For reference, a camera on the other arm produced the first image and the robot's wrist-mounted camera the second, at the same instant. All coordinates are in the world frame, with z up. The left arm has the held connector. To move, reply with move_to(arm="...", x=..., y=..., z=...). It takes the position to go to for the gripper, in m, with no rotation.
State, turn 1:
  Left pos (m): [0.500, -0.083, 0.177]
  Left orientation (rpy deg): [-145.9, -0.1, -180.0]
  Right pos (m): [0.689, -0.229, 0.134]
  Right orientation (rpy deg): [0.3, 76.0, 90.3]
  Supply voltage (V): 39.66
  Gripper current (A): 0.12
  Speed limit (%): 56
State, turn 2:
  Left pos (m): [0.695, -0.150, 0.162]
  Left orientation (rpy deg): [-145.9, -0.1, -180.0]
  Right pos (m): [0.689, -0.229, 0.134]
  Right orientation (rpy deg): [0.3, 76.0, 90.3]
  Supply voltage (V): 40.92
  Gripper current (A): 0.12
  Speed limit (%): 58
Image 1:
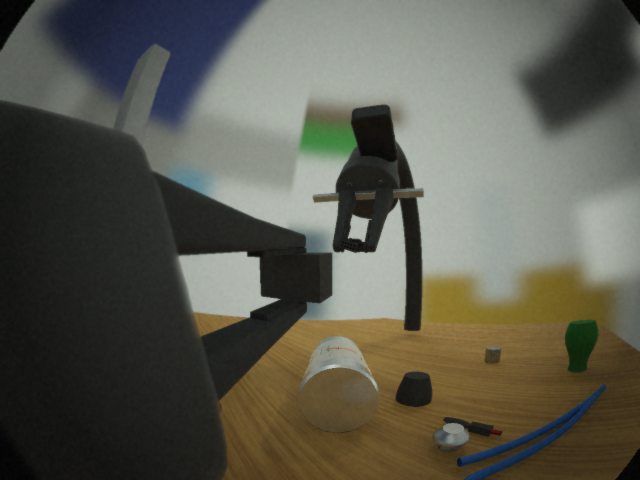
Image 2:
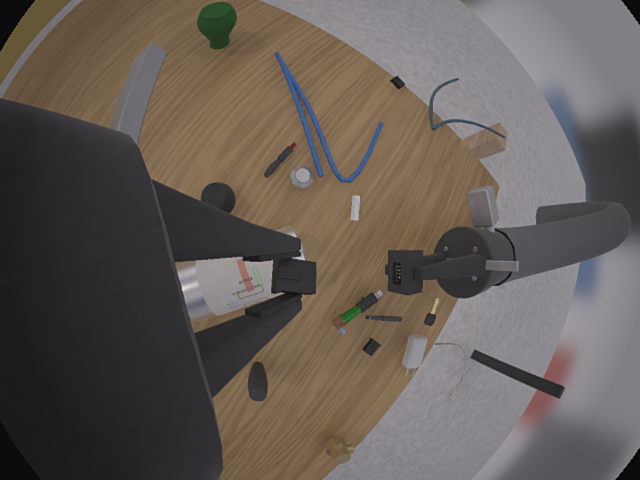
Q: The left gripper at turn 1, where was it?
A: [0.500, -0.083, 0.177]
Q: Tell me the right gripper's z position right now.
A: 0.134
